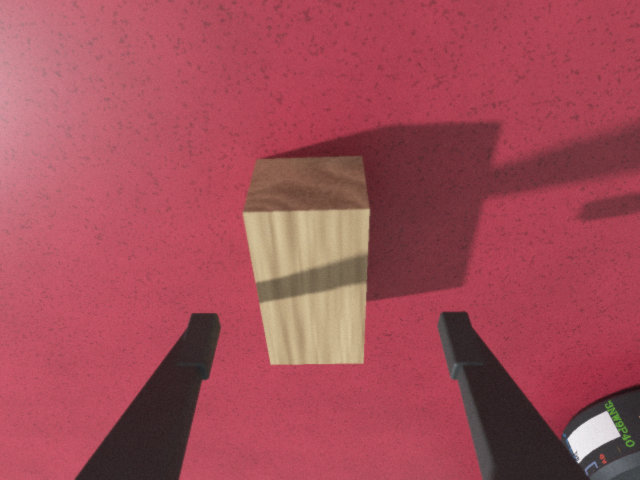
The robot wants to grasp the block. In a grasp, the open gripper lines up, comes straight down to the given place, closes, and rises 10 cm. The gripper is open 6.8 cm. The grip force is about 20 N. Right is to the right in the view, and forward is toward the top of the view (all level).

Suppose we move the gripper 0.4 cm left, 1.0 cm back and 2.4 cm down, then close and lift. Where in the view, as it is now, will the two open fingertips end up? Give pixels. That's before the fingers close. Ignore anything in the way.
(226, 288) and (410, 287)

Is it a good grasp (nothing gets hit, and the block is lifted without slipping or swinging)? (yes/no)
yes
